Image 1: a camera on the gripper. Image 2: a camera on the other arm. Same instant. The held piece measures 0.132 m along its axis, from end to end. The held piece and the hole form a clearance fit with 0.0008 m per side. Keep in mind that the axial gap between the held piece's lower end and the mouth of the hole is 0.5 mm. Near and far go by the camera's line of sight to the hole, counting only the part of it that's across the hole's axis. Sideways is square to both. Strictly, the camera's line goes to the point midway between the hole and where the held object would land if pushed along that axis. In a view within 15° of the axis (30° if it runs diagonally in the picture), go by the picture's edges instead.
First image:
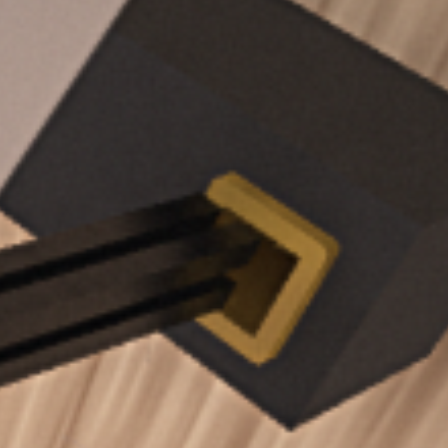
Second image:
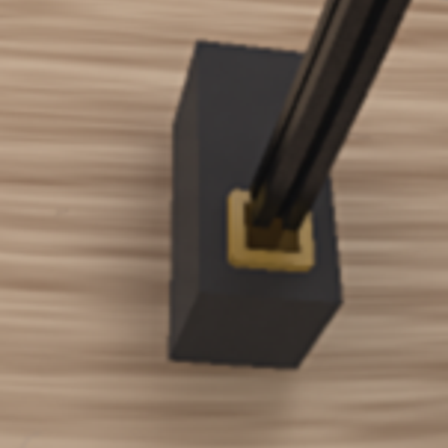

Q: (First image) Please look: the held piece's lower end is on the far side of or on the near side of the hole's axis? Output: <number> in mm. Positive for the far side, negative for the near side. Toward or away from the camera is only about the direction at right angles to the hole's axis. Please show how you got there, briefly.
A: The first image: tip at [211, 251], hole at [238, 272]
The second image: tip at [274, 209], hole at [271, 227]
Let g be the gap along the axis, d the offset away from the first image's camera, and s the offset downward in the first image
s ≈ -3.6 mm
In the first image it looks 1.9 mm out along the axis: 0.59 g + 0.81 d + 0.01 s = 1.9
In the second image it looks -1.2 mm across the axis (right is positive): -0.98 d - 0.22 s = -1.2
Solving: g = 0.5 mm, d = 2.0 mm
Final answer: 2.0
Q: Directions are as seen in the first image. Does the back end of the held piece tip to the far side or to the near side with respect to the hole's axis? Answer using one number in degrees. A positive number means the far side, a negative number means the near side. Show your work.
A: Tip at [211, 251]
30 mm back along its center line: [38, 306]
If it were straight, that would be at [45, 320]
The difference has a component of 2.3 px to the far side
At about 7.03 px/mm, that's 2.3 / 7.03 = 0.3 mm
Its back end leans asin(0.3 / 30) = 1° that way, so its tip points to the near side
Final answer: 1
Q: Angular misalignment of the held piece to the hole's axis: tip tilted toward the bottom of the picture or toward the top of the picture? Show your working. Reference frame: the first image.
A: Tip at [211, 251]
30 mm back along its center line: [38, 306]
If it were straight, that would be at [45, 320]
The difference has a component of 15.8 px toward the top of the picture
At about 9.17 px/mm, that's 15.8 / 9.17 = 1.7 mm
Its back end leans asin(1.7 / 30) = 3° that way, so its tip points toward the bottom of the picture
Final answer: down
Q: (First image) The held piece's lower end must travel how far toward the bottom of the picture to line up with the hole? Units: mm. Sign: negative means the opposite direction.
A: 3.6
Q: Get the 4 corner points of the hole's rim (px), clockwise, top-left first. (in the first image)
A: [223, 204], [301, 257], [253, 338], [181, 285]
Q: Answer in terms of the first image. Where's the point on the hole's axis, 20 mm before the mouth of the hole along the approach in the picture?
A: [132, 318]
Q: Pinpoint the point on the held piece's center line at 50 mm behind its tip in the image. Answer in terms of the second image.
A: [353, 32]
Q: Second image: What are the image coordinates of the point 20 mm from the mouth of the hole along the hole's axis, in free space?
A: [299, 169]
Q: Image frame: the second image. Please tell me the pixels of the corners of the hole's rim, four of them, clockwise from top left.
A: [243, 201], [297, 206], [301, 254], [244, 249]
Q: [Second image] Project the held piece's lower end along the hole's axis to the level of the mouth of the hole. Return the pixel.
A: [273, 210]
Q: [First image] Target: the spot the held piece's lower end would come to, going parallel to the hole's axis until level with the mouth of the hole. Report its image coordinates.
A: [214, 249]
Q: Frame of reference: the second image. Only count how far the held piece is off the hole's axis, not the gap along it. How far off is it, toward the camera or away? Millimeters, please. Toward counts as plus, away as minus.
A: -4.0 mm
